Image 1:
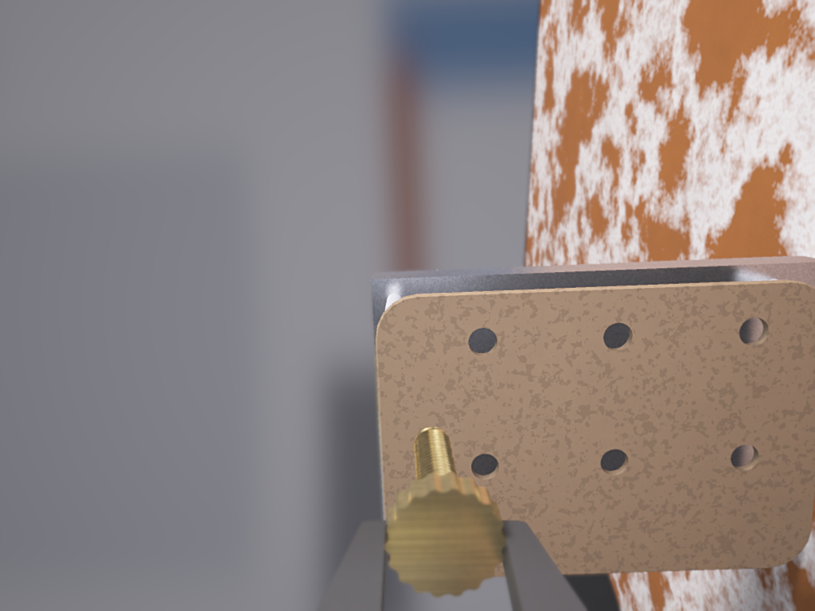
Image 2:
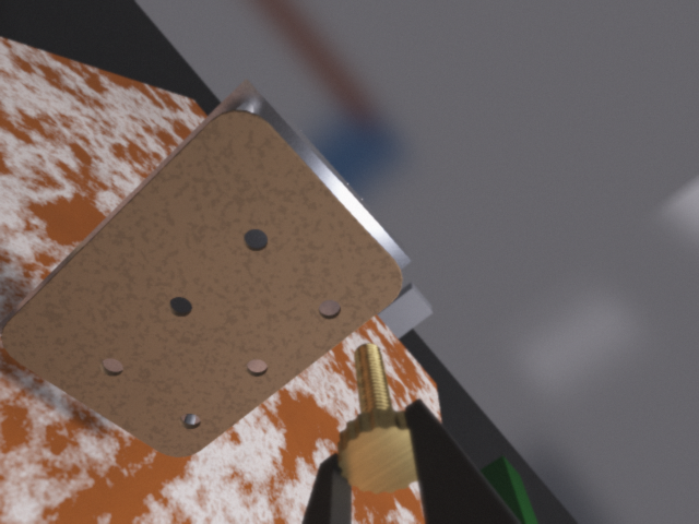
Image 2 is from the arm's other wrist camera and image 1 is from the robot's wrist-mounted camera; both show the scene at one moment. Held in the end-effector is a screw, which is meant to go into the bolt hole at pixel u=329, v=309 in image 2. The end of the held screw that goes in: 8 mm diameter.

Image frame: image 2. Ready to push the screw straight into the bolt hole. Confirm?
Not yet. Move the screw 10 mm to the left and 16 mm further from the camera. Then guide it straight in.
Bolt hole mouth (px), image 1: (482, 341)
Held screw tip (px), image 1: (431, 442)
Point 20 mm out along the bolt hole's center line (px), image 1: (491, 360)
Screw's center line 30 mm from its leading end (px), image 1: (442, 519)
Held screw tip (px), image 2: (367, 354)
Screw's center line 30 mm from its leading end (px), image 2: (380, 436)
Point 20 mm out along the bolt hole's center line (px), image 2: (332, 338)
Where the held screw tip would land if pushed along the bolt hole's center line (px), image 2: (350, 269)
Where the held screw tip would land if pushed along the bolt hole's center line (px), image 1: (425, 369)
